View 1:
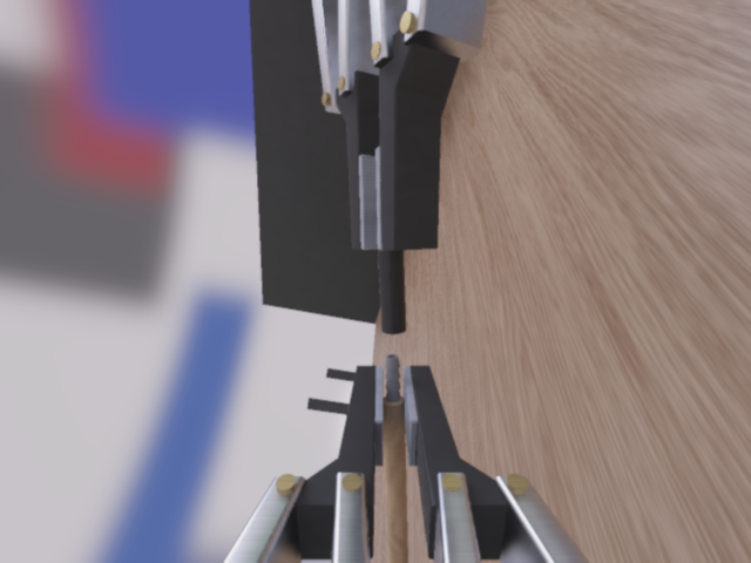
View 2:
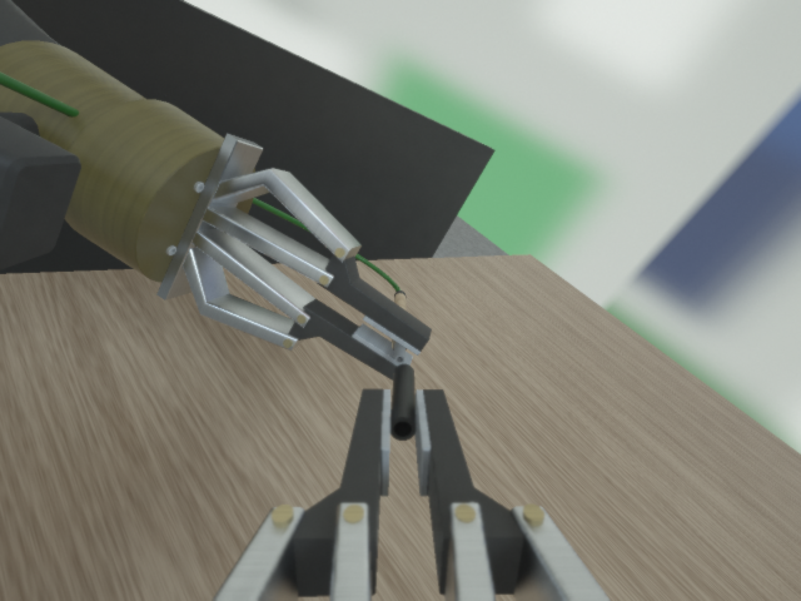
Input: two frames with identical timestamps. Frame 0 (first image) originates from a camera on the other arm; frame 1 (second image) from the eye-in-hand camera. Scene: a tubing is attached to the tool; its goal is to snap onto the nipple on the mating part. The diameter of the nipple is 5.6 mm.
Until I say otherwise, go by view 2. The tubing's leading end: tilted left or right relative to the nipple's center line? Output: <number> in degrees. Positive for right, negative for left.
1

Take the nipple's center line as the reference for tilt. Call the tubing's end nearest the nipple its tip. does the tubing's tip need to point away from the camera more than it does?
no

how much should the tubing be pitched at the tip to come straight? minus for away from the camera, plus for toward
+2°

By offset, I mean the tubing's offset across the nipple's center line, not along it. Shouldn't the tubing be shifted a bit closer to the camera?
Yes

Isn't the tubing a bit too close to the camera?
No
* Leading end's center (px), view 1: (394, 330)
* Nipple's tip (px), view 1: (392, 356)
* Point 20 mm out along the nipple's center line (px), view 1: (390, 301)
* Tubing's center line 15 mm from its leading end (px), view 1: (392, 290)
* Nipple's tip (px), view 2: (399, 359)
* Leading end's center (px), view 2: (404, 372)
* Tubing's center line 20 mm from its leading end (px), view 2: (403, 395)
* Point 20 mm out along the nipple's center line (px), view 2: (399, 380)
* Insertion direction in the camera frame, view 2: [-0.01, -0.29, 0.96]
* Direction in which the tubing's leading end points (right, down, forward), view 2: [0.01, -0.26, 0.97]
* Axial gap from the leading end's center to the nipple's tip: 8.5 mm
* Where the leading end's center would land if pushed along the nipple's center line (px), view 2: (404, 364)
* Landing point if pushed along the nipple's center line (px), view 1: (394, 353)

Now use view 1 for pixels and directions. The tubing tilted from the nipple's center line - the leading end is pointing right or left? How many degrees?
1° right
